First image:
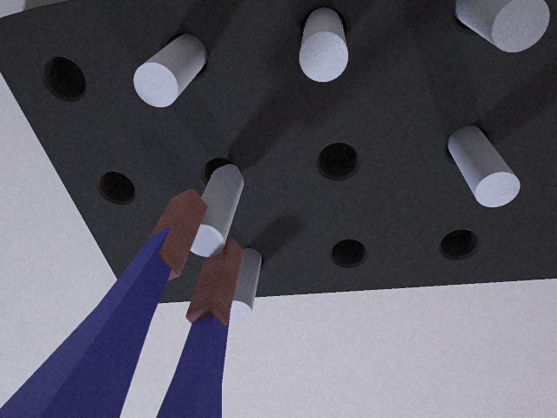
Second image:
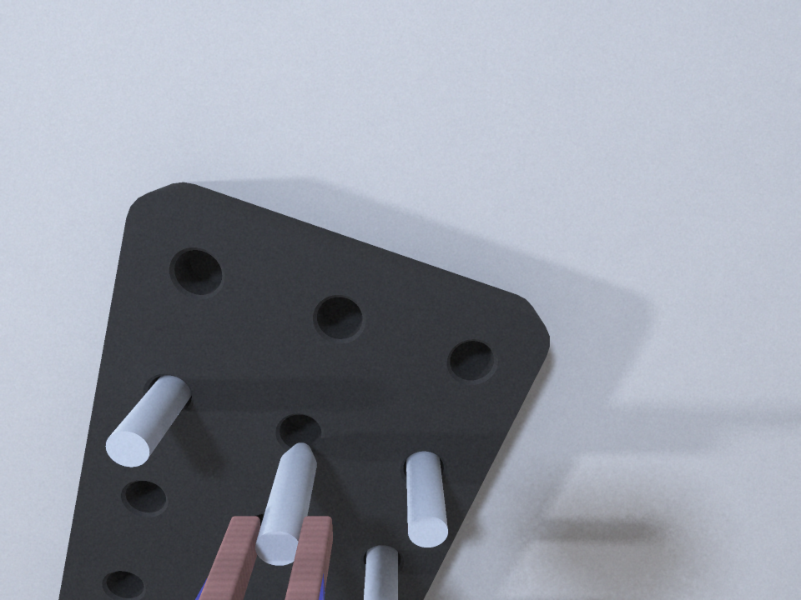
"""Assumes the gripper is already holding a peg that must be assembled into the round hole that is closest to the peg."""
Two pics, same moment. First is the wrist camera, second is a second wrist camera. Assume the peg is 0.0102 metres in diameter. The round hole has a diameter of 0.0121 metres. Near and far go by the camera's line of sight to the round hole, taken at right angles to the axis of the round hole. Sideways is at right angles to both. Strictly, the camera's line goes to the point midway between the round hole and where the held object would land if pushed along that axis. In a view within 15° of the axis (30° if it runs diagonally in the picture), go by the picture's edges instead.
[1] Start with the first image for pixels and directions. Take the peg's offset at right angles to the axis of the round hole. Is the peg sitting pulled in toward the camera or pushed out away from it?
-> Pulled in toward the camera, 3.8 mm.
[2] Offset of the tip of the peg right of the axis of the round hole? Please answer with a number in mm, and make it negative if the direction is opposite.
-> 2.4
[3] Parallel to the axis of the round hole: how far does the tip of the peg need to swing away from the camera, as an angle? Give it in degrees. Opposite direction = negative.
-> -0.9
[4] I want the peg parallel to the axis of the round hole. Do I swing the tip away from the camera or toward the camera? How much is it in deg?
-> Toward, 0.9°
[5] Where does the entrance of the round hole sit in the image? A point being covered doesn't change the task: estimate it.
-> [221, 175]
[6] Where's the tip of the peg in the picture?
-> [231, 171]
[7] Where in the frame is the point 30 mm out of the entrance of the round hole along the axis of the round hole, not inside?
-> [198, 233]
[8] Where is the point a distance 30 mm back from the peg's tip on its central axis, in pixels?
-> [209, 227]
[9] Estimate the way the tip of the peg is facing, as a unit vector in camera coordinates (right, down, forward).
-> [0.09, -0.56, 0.82]
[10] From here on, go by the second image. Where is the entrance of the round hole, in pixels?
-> [300, 434]
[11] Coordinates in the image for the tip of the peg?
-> [301, 450]
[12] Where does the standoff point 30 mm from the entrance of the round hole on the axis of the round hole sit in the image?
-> [278, 509]
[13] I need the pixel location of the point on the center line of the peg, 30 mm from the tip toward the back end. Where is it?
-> [282, 530]
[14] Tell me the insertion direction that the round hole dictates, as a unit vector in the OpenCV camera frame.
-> [-0.01, -0.35, 0.94]
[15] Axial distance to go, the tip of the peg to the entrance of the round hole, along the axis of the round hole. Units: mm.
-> 1.5 mm
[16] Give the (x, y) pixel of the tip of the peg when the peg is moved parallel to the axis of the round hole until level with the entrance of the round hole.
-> [302, 447]
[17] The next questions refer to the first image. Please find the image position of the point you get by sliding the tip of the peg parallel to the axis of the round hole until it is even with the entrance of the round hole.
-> [232, 169]
